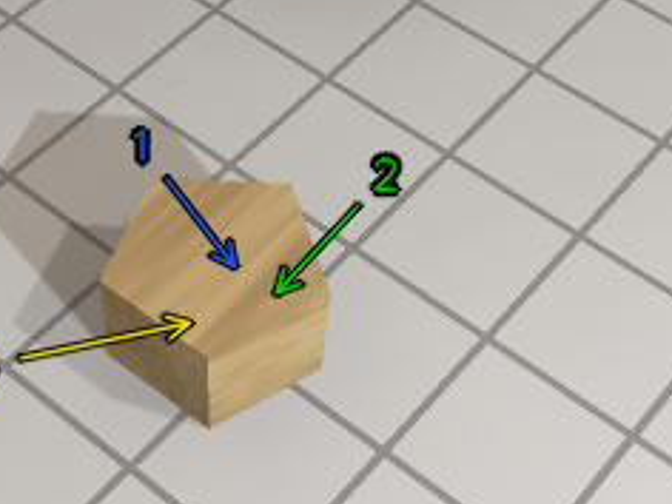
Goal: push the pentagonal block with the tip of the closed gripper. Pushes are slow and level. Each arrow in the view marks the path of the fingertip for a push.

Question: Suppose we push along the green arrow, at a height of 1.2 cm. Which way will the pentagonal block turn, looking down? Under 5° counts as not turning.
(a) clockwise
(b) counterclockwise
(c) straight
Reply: a
